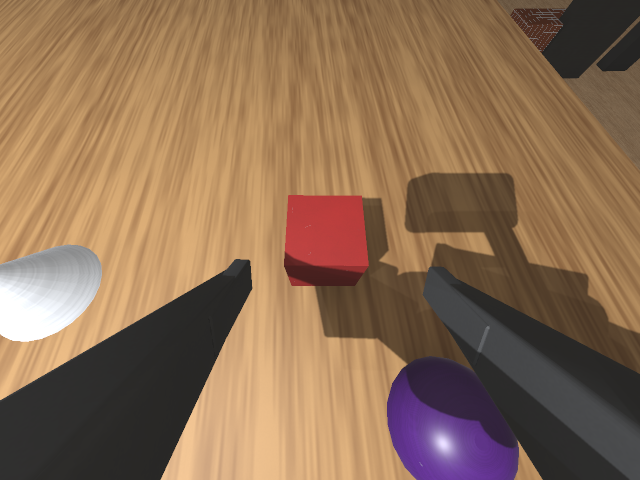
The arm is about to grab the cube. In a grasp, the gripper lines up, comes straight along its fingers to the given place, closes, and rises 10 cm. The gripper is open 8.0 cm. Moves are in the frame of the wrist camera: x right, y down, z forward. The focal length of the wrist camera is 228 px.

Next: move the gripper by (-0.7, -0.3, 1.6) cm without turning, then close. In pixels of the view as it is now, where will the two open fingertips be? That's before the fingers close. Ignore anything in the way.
(246, 263) and (397, 269)

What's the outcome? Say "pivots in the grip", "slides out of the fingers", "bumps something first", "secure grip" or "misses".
misses
